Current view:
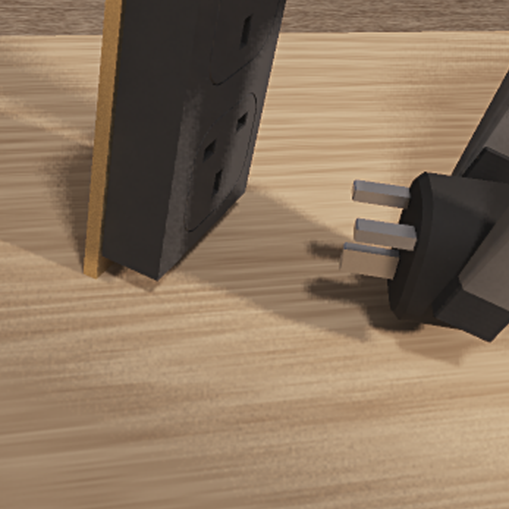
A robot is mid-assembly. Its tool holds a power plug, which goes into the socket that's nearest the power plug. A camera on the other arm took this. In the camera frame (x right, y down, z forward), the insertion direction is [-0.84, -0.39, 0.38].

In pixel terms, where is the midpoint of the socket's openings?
x=221, y=162

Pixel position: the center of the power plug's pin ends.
x=346, y=235

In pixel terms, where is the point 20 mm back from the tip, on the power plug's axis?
x=415, y=246

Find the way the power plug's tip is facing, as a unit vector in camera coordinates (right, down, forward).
[-0.98, -0.16, 0.13]

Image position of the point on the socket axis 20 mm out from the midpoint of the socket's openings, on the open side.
x=279, y=185

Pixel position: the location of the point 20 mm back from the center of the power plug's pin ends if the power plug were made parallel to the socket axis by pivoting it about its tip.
x=411, y=261

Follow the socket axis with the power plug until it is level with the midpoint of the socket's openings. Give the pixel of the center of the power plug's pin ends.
x=217, y=184

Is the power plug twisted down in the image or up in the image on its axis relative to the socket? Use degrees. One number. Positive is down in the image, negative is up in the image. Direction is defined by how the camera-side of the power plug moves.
-2

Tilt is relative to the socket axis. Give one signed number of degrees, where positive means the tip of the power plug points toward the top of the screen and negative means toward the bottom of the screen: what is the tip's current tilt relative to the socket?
-13

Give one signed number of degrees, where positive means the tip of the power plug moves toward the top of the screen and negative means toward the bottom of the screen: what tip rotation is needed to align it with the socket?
13

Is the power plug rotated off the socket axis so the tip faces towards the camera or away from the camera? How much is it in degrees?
17° towards

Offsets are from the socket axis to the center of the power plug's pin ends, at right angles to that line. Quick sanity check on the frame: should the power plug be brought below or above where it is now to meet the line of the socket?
Above

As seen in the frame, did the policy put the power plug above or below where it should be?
Below

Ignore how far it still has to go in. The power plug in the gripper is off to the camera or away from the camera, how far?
Away from the camera, 4.3 mm.

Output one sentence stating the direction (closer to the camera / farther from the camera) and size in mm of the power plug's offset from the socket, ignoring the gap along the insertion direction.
The power plug is 4.3 mm farther from the camera.
